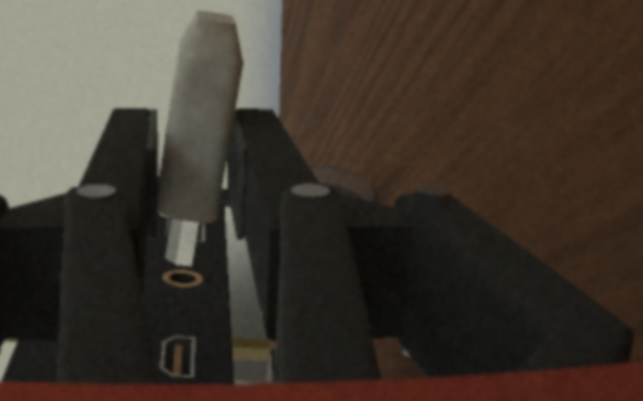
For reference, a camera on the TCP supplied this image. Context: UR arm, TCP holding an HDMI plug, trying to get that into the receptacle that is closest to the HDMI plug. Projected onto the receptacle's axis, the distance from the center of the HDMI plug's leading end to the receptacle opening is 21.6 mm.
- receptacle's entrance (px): (177, 355)
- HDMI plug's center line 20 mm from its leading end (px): (195, 144)
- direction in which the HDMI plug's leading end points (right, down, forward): [-0.15, 0.96, 0.25]
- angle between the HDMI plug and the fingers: 90°
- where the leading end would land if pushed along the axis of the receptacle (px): (171, 355)
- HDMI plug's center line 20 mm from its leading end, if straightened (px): (184, 143)

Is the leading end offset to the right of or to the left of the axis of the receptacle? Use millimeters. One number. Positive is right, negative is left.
-1.3

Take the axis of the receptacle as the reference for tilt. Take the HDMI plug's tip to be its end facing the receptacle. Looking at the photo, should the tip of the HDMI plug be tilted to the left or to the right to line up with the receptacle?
To the right.
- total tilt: 5°
